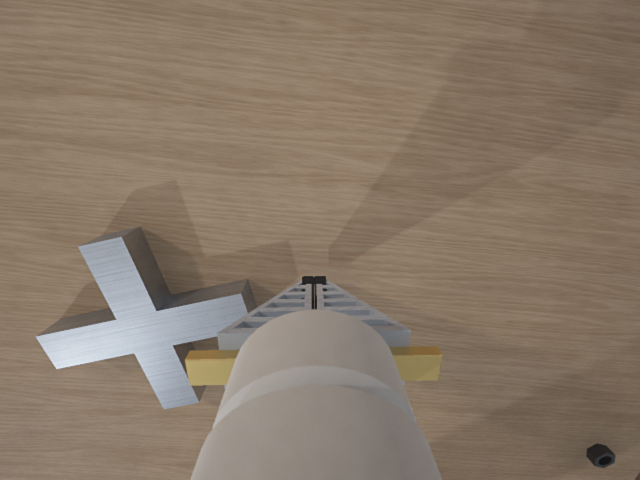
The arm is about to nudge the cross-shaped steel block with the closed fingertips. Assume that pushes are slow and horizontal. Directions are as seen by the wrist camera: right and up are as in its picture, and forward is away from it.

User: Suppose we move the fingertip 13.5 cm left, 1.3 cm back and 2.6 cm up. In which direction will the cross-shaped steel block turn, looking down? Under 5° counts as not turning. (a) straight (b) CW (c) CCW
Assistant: c

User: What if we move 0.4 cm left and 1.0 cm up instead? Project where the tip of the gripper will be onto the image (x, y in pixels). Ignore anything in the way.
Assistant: (307, 268)

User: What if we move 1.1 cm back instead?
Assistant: (313, 287)

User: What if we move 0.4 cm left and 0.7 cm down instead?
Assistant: (307, 296)

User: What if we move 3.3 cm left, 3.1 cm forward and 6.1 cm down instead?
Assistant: (268, 364)

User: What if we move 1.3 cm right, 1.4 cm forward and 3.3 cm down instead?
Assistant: (333, 331)
